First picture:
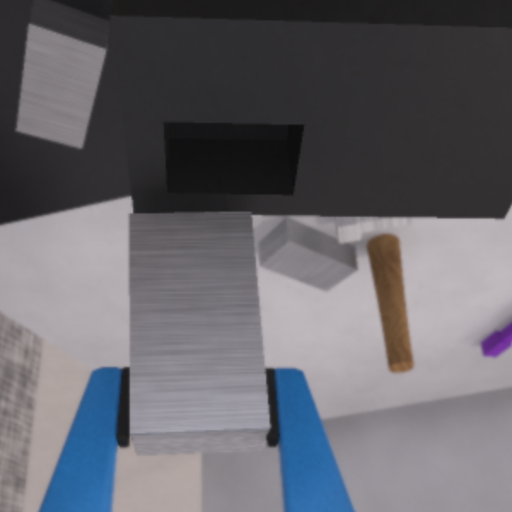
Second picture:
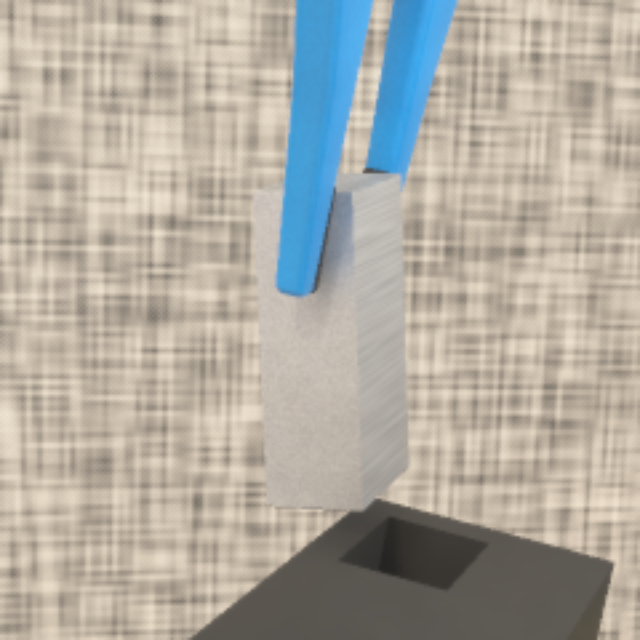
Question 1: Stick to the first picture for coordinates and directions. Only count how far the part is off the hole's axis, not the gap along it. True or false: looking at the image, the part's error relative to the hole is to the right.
False
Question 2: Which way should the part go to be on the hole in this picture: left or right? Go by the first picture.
right
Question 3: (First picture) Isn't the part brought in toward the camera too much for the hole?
No
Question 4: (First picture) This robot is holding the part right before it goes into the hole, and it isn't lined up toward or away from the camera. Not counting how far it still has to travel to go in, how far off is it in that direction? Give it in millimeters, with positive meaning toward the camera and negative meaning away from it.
-17 mm
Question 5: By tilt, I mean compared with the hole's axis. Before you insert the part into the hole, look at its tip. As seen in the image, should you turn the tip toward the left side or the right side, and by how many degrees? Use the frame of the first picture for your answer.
The right side, 2 degrees
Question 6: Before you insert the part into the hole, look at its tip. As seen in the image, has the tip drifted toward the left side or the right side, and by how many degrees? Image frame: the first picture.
The left side, 2 degrees
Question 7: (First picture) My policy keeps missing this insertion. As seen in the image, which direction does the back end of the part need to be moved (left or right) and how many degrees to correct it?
Left, 2 degrees
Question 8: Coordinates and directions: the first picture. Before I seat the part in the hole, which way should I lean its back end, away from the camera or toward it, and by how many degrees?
Toward the camera, by 12 degrees.
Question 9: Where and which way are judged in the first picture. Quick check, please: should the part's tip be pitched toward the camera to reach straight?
No
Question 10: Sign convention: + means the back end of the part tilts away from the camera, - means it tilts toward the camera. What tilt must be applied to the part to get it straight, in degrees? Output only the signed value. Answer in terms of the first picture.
-12
